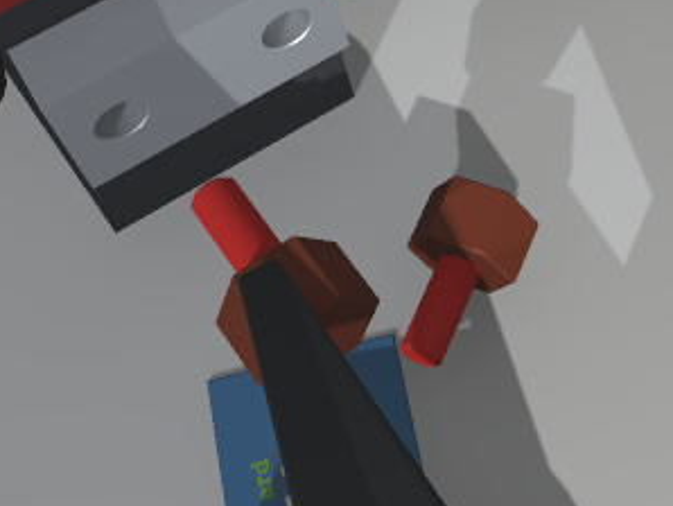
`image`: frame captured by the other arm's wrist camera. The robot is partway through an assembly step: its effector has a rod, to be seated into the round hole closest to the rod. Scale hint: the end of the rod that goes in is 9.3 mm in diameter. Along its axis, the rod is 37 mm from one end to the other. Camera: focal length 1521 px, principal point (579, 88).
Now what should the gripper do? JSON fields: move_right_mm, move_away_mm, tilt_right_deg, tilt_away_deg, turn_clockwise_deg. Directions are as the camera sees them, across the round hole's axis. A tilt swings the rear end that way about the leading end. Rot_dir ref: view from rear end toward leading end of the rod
{"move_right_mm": -7.1, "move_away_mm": -0.2, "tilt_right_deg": -3, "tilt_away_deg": 0, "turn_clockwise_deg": 0}
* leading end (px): (212, 192)
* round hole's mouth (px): (121, 120)
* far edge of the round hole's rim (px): (130, 133)
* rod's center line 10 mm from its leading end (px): (240, 231)
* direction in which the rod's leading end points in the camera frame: [-0.61, -0.68, 0.42]
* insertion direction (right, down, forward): [-0.56, -0.71, 0.43]
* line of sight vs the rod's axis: 60 deg
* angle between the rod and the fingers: 10 deg
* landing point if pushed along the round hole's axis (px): (155, 101)
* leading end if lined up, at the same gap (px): (177, 212)
